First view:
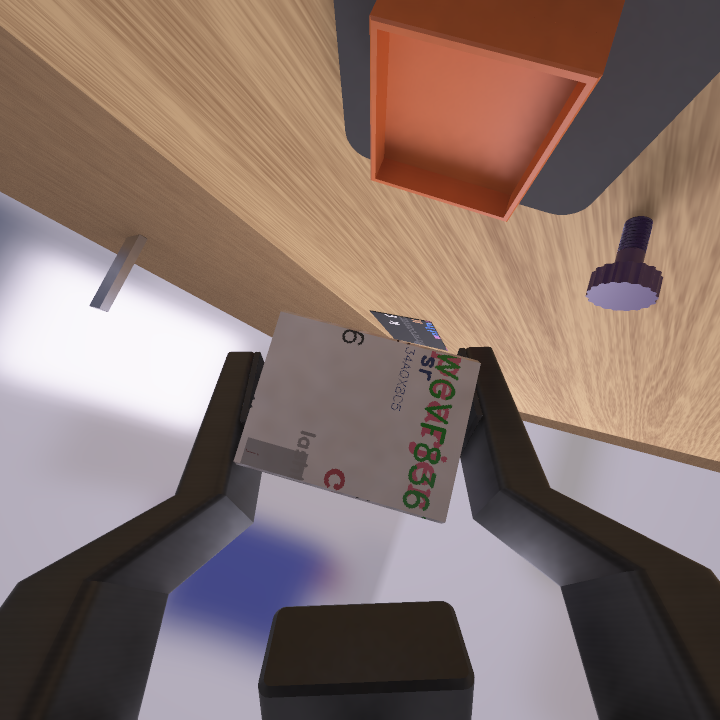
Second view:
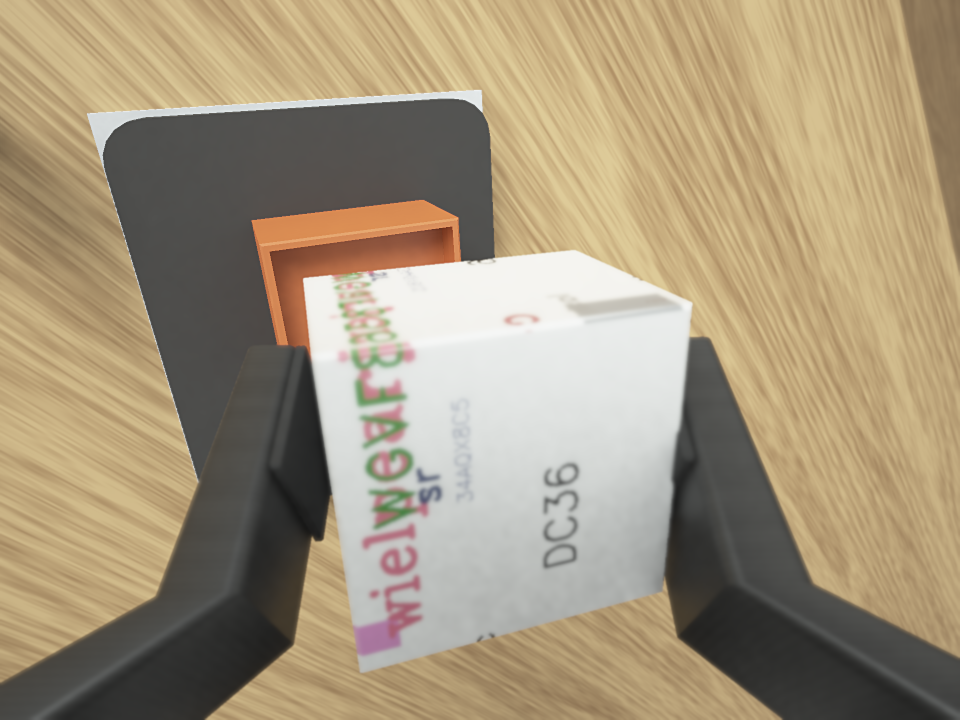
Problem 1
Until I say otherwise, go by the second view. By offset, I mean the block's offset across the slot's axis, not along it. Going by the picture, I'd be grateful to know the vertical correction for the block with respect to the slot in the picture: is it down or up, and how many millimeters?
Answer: Down, 7 mm
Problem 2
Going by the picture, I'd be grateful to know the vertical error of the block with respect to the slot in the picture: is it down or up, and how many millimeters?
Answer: Up, 7 mm
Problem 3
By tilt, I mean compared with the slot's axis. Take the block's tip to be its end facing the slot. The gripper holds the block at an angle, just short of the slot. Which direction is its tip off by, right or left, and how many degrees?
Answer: Right, 6 degrees
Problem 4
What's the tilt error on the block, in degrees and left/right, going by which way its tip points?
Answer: 6° right
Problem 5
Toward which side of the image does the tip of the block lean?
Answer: Right
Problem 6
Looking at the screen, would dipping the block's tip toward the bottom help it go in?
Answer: No
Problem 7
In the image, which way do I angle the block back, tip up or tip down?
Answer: Tip up
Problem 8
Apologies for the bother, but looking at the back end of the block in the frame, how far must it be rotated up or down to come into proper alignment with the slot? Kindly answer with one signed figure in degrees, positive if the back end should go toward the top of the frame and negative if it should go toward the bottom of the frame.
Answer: -2°
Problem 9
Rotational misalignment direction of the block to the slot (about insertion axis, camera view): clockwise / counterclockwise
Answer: clockwise
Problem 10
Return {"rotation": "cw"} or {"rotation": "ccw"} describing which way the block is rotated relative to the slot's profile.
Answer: {"rotation": "cw"}
